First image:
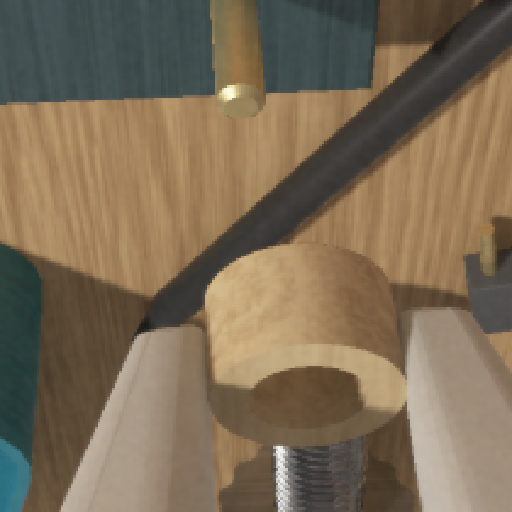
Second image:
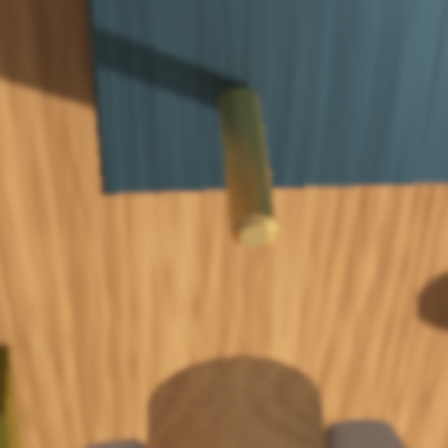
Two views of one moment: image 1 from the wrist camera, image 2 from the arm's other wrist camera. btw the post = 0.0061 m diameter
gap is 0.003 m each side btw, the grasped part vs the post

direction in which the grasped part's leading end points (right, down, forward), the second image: [0.02, -0.74, 0.67]
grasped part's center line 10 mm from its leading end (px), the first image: x=305, y=379
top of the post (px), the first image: x=241, y=107
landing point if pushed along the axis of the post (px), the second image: x=219, y=232
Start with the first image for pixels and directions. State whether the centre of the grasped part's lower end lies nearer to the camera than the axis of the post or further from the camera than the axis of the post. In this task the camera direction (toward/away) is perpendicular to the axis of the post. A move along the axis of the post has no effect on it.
further
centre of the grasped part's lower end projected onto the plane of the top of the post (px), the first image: x=279, y=112
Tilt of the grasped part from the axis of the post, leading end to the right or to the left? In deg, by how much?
left, 1 degree
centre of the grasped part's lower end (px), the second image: x=234, y=407
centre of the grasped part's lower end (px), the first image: x=297, y=298
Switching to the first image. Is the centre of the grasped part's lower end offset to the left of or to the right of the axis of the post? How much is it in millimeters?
right, 4.6 mm
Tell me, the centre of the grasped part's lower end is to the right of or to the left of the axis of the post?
right
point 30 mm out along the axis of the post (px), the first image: x=254, y=314
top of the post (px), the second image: x=255, y=236
